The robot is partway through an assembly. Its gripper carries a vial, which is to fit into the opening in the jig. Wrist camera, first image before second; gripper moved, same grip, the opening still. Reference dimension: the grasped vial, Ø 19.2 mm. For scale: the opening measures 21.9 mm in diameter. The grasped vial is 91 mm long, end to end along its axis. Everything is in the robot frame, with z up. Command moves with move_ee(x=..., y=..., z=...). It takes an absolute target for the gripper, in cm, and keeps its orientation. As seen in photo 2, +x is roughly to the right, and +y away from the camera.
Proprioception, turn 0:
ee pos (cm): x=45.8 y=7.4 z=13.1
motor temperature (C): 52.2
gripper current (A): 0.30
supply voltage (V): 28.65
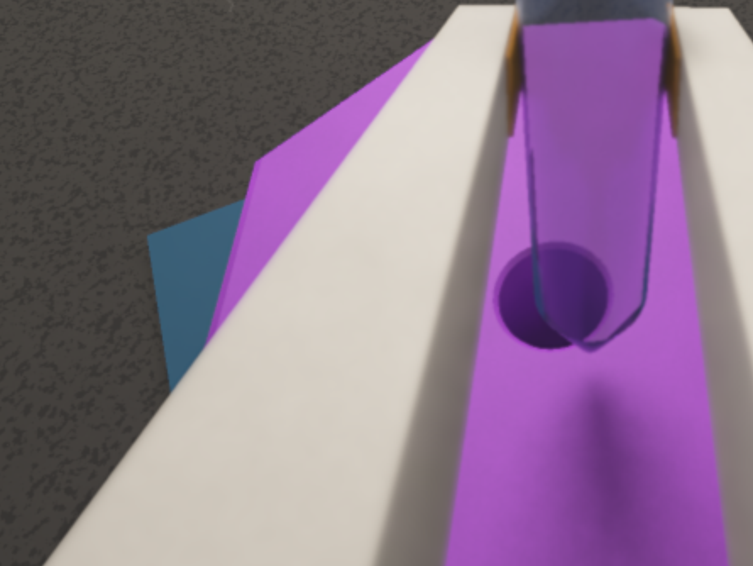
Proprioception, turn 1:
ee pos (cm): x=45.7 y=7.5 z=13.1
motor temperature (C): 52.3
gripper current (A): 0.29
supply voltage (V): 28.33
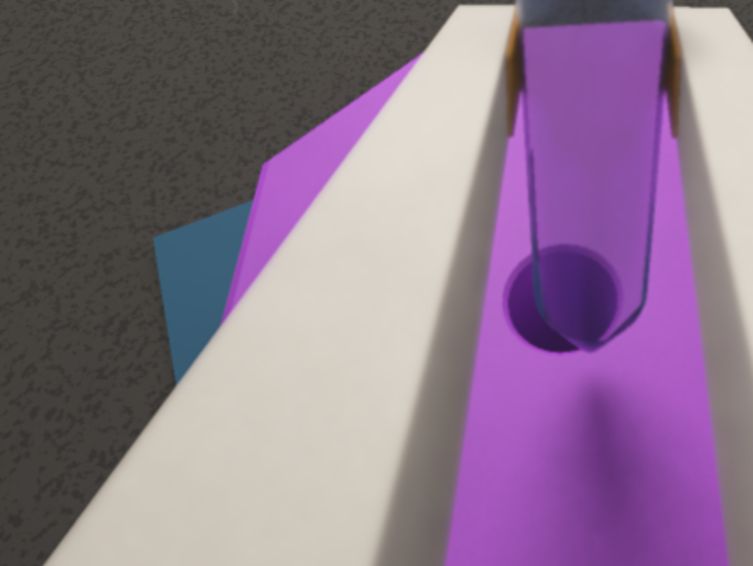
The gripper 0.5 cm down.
move_ee(x=45.7, y=7.5, z=12.6)
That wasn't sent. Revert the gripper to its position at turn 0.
move_ee(x=45.8, y=7.4, z=13.1)
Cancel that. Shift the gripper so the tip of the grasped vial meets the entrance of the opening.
move_ee(x=45.3, y=8.8, z=12.4)
